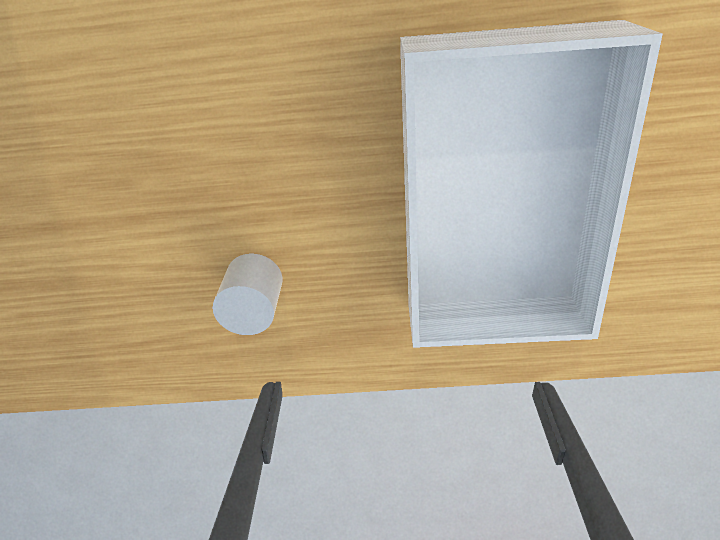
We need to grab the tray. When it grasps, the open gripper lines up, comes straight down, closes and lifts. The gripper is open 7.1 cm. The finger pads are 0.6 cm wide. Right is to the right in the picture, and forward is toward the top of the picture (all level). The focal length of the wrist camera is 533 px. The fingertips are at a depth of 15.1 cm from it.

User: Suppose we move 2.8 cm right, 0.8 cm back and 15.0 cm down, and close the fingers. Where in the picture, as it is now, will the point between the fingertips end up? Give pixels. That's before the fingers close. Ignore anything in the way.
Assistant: (442, 193)

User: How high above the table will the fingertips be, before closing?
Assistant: 3.0 cm

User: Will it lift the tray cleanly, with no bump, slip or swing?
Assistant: Yes.

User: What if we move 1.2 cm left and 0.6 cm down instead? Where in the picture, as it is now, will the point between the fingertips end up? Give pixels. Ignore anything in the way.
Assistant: (365, 373)

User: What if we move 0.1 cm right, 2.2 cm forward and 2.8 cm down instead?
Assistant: (408, 269)
